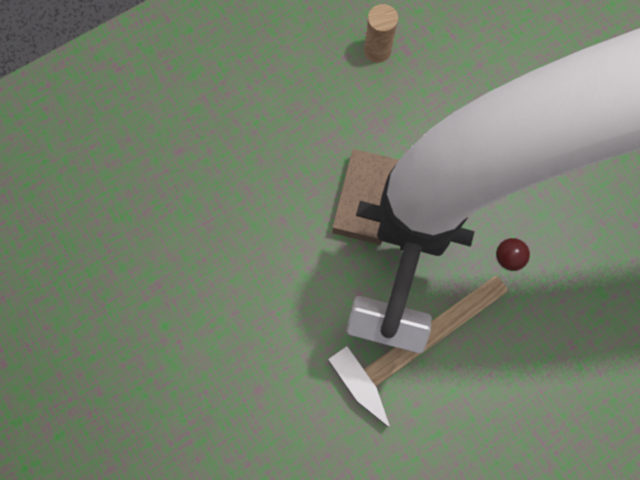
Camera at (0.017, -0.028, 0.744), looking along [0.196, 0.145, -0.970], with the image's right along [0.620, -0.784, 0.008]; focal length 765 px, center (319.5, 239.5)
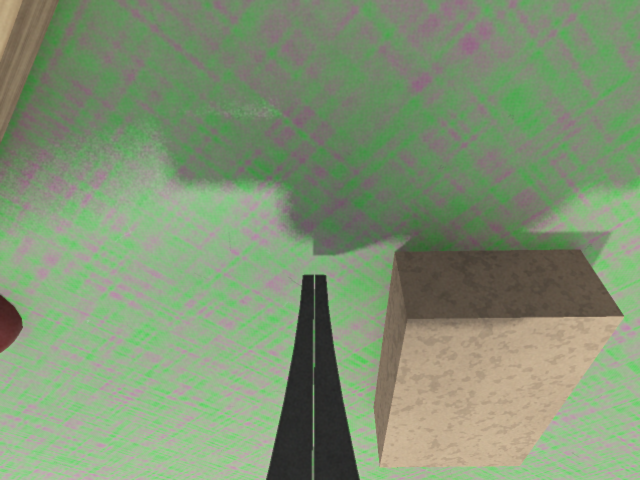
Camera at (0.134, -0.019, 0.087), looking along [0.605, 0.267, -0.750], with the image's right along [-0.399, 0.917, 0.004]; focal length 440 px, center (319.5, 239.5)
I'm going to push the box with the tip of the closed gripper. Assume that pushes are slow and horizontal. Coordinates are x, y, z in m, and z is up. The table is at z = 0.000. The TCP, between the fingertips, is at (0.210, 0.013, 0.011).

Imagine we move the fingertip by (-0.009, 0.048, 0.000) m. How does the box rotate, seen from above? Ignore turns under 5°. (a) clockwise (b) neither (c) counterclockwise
a

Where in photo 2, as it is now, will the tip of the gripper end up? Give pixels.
(489, 309)
